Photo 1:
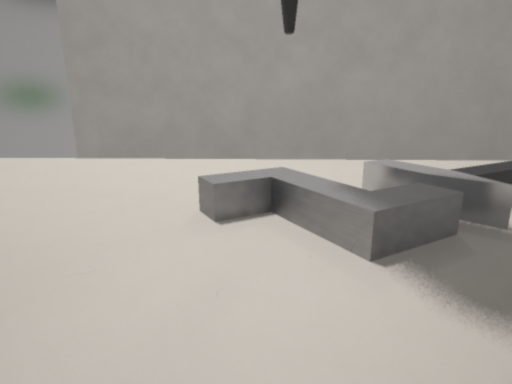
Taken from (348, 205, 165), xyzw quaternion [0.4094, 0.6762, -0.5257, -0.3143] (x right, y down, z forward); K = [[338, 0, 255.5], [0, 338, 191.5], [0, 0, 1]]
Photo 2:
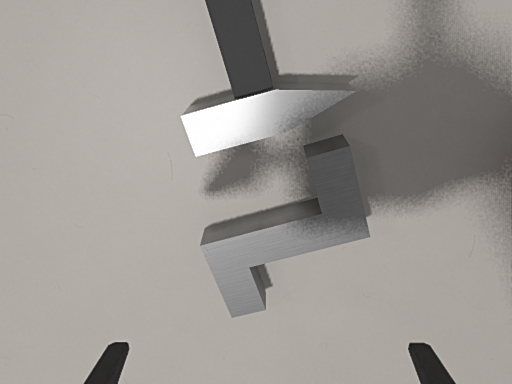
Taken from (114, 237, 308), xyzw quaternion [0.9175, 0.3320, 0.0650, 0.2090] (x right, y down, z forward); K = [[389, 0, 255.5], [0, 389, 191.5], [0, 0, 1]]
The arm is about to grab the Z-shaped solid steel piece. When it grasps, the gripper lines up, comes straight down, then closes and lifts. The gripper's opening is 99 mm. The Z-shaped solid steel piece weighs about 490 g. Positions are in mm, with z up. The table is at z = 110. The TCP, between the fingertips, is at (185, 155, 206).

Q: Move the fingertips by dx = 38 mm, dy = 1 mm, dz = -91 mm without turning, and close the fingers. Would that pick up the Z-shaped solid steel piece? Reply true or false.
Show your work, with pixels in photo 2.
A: Open fingertips: (233, 256) and (401, 255)
Their height above the table: 5 mm
Way in: a finger hits the Z-shaped solid steel piece at (230, 272).
Answer: false

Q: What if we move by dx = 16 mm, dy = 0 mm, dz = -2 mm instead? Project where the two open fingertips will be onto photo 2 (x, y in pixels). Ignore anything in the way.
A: (168, 362) and (436, 362)

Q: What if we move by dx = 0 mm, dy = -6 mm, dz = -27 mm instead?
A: (140, 305) and (375, 304)

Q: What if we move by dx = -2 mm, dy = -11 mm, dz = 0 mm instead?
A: (108, 359) and (380, 360)

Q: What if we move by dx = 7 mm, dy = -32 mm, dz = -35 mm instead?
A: (129, 333) and (340, 333)
